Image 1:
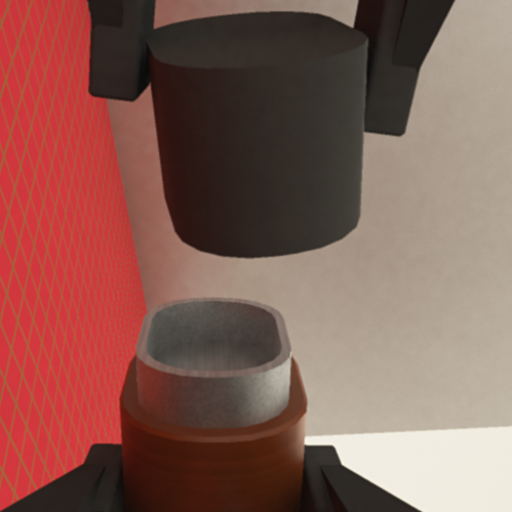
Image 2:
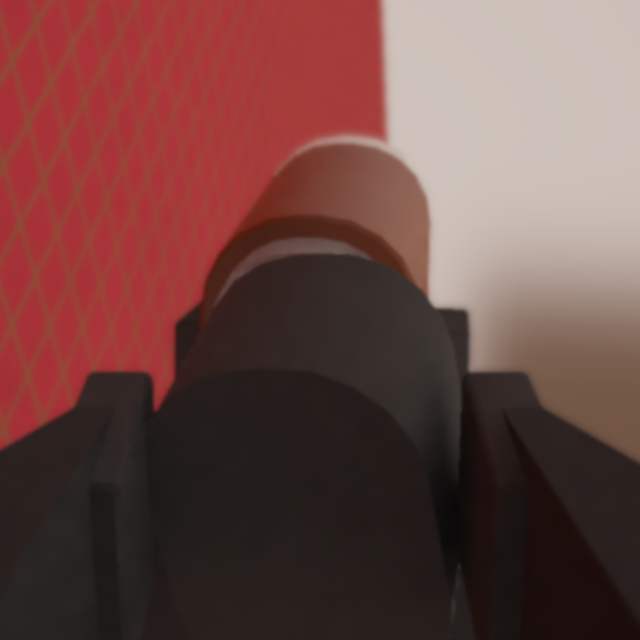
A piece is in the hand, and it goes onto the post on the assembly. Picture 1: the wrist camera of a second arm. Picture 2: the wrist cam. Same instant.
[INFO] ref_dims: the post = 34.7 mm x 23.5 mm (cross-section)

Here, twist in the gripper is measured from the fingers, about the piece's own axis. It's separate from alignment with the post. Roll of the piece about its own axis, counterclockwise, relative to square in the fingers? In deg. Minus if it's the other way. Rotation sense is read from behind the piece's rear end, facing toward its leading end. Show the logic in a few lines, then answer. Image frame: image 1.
Across its leading end, its midline runs from x=169, y=215 to x=341, y=191
Square in the fingers, that would run from x=169, y=209 to x=344, y=197
So it's rolled about 11° counterclockwise
Answer: 11
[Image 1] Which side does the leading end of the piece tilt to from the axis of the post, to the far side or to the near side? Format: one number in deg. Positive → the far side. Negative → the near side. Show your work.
If it were straight, the piece would be seen about 79° from end-on
It's seen about 68° from end-on
Its rear end leans 79 - 68 = 11° to the near side, so its leading end points to the far side
Answer: 11
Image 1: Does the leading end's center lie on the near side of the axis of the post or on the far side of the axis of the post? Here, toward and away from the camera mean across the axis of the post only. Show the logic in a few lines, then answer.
Image 1: leading end at x=256, y=203, post at x=213, y=331
Image 2: leading end at x=339, y=409, post at x=302, y=385
Let g be the gap along the axis, d the offset away from image 1's camera, and s the offset to the right in image 1
s ≈ 6.3 mm
In image 1 it looks 19.9 mm out along the axis: 0.93 g + 0.36 d - 0.01 s = 19.9
In image 2 it looks 1.2 mm out along the axis: 0.37 g - 0.89 d - 0.25 s = 1.2
Solving: g = 19.5 mm, d = 5.0 mm
Answer: far side
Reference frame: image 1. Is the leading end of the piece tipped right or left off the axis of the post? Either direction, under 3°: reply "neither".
right
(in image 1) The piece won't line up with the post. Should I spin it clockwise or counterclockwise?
Spin it 9° clockwise.
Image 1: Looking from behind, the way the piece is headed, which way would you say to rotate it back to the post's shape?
Clockwise.
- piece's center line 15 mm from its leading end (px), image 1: x=251, y=103
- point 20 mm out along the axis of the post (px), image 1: x=214, y=205
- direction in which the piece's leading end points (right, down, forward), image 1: [0.08, 0.82, 0.57]
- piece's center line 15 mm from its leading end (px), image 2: x=313, y=490
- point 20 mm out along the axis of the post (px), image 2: x=281, y=449
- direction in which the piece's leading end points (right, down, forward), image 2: [0.22, -0.43, 0.88]
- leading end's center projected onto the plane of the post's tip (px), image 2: x=353, y=352
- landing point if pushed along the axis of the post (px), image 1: x=252, y=321
